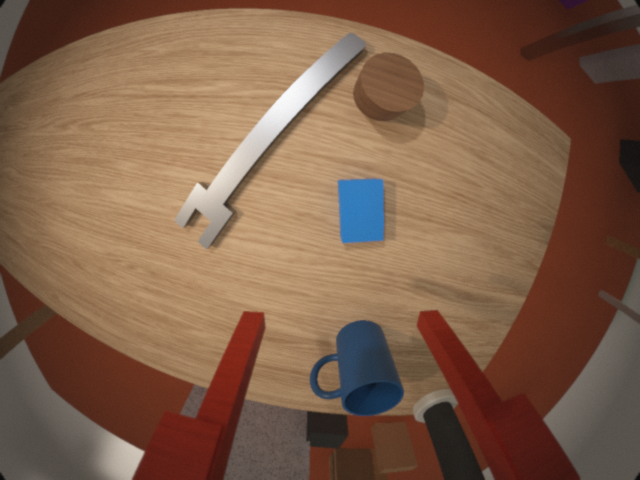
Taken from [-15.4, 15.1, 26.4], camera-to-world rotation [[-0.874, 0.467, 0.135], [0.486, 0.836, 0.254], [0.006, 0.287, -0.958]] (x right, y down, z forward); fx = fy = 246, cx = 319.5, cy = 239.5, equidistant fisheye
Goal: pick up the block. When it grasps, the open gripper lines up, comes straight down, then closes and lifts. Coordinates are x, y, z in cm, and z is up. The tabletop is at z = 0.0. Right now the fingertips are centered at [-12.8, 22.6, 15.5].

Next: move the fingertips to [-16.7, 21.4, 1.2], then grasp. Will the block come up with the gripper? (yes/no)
yes

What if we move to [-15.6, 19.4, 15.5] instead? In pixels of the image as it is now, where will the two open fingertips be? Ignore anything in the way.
[275, 247] and [444, 249]

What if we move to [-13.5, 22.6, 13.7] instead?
[280, 297] and [417, 296]

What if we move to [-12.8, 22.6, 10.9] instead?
[277, 282] and [395, 282]

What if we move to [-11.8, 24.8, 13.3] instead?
[277, 330] and [402, 328]

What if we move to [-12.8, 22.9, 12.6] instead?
[276, 297] and [404, 297]

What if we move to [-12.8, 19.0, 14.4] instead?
[232, 257] and [390, 260]

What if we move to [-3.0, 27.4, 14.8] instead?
[207, 395] and [310, 406]

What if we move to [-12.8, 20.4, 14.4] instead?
[247, 277] and [398, 279]
